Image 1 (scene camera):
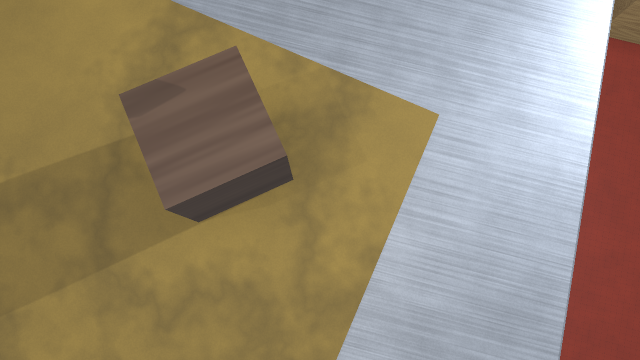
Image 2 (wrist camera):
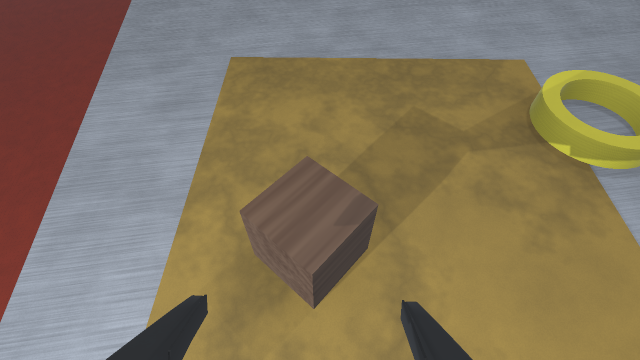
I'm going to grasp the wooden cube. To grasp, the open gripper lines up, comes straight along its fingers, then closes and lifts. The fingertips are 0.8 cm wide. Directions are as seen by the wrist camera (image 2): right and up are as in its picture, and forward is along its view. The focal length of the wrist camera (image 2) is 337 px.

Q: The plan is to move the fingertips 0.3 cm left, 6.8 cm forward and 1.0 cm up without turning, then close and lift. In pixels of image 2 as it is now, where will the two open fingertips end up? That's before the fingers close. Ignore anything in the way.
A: (241, 242) and (367, 246)

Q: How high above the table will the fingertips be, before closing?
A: 4.1 cm

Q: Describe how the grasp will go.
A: It slips out as the fingers close.

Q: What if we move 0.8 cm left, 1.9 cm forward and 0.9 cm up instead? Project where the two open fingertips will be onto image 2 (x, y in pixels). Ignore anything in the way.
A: (203, 267) and (371, 272)

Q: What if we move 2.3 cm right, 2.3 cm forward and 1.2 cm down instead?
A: (275, 311) and (439, 316)

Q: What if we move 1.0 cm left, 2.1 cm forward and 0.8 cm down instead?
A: (200, 303) and (366, 308)
